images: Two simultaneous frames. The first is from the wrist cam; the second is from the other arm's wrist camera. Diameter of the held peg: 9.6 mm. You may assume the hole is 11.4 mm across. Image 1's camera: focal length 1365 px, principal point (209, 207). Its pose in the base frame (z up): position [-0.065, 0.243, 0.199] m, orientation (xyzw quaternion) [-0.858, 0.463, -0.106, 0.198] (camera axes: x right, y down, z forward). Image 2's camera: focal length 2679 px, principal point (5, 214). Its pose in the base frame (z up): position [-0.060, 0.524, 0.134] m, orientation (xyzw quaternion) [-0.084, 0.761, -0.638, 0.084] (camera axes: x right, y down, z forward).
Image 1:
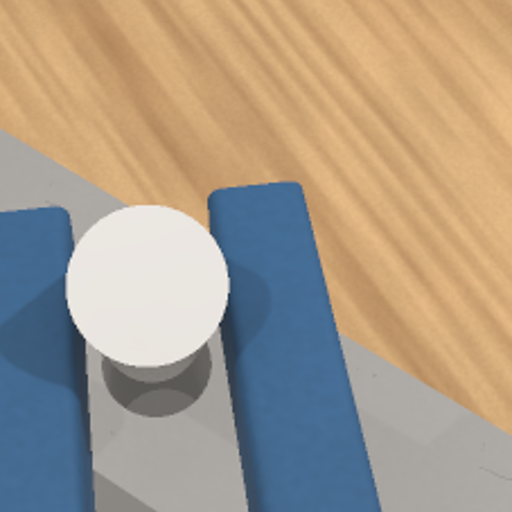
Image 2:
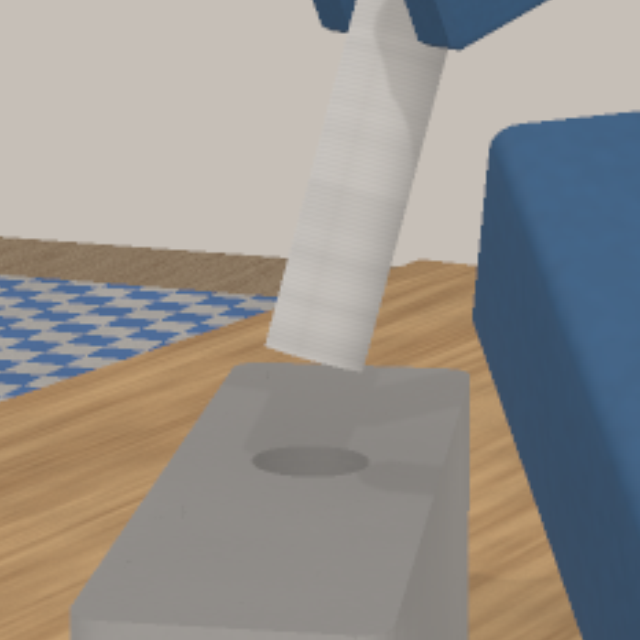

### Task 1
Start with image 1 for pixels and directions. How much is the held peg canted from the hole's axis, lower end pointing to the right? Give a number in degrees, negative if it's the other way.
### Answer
0
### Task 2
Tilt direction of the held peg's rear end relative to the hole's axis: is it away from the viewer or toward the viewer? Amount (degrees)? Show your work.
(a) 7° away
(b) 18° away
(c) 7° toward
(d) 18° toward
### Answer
If it were straight, the held peg would be seen about 21° from end-on
It's seen about 3° from end-on
Its rear end leans 21 - 3 = 18° toward the viewer, so its lower end points away from the viewer
=> d
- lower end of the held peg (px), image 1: (152, 332)
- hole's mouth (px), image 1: (156, 364)
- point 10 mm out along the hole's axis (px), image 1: (153, 329)
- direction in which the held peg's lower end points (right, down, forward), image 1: [-0.04, 0.14, 0.99]
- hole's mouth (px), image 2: (310, 461)
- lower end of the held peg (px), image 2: (313, 358)
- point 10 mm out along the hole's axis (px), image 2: (310, 359)
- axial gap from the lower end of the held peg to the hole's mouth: 10.1 mm
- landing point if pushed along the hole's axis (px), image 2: (313, 460)
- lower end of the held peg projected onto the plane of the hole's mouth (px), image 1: (155, 367)
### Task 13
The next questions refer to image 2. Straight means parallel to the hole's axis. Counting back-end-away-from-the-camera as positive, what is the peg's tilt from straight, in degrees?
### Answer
10 degrees
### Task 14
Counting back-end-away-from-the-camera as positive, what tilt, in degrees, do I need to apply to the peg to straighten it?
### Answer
-10 degrees
